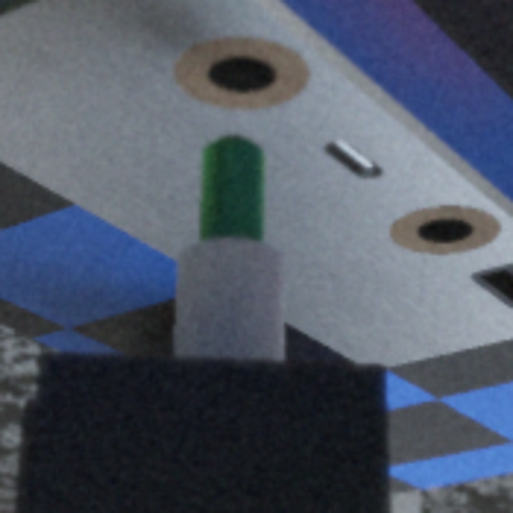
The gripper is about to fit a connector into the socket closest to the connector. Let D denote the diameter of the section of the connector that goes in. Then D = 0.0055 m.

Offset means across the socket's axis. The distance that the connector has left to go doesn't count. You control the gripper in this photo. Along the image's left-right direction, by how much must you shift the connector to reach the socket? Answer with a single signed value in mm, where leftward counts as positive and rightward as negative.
-0.6 mm
